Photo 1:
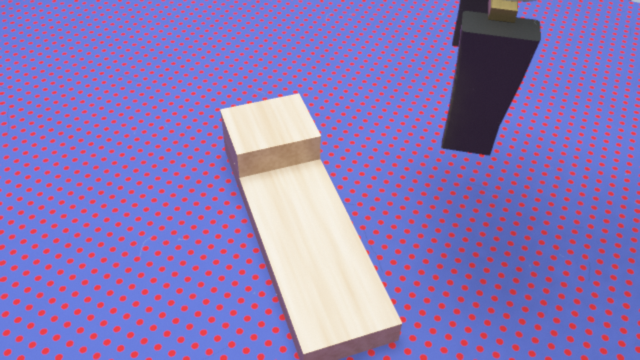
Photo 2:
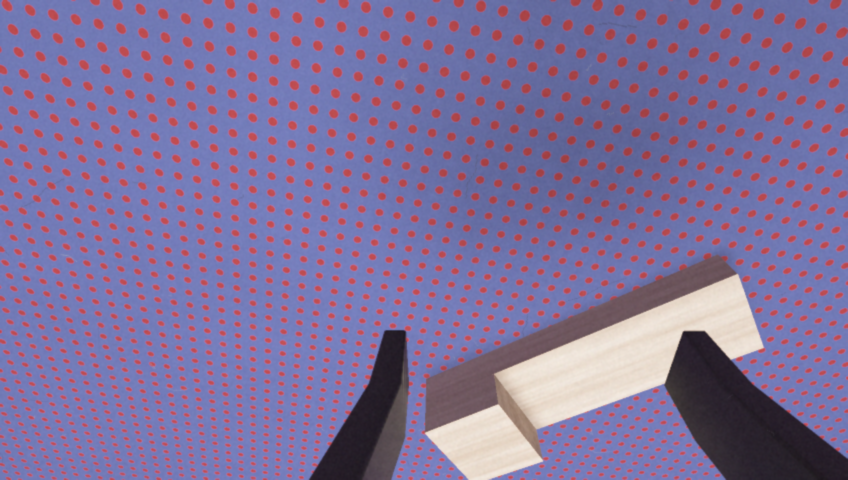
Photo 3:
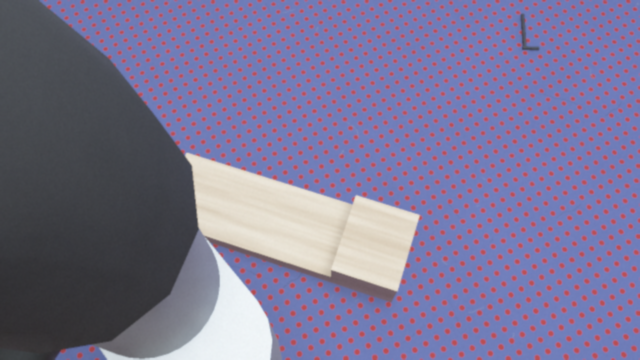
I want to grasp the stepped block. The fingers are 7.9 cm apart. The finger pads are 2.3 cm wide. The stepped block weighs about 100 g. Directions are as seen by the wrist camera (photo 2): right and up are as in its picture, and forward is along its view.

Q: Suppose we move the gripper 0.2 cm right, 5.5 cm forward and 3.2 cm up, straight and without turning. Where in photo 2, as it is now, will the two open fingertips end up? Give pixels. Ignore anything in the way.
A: [416, 248] and [604, 247]

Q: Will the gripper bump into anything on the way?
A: No
